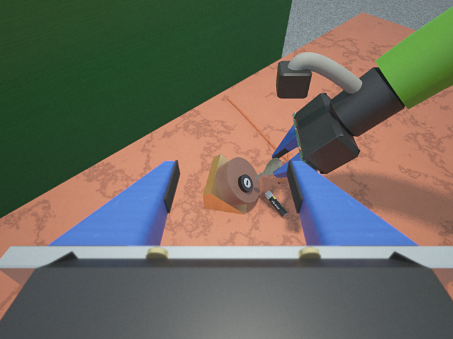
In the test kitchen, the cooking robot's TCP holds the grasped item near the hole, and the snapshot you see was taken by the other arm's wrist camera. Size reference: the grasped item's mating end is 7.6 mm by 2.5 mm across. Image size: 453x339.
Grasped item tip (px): (255, 179)
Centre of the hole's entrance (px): (247, 182)
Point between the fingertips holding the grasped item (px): (274, 166)
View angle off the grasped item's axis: 57°
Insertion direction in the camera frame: [-0.70, 0.30, 0.65]
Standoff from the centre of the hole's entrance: 12.6 mm
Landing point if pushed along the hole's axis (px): (248, 181)
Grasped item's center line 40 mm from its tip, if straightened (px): (279, 169)
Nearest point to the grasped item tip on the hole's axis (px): (254, 180)
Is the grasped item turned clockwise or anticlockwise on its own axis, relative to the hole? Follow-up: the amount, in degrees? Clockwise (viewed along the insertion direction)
Can't tell exactly from this view: probably between 33° clockwise and 37° anticlockwise. I'd look again from closer, or from another side.
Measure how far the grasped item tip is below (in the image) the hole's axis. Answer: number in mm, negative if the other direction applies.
-0.6
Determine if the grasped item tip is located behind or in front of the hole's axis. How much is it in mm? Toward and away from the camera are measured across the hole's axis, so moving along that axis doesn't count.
Unclear from this view: probably between 3.0 mm in front and 7.0 mm behind. A closer look or another angle would help.
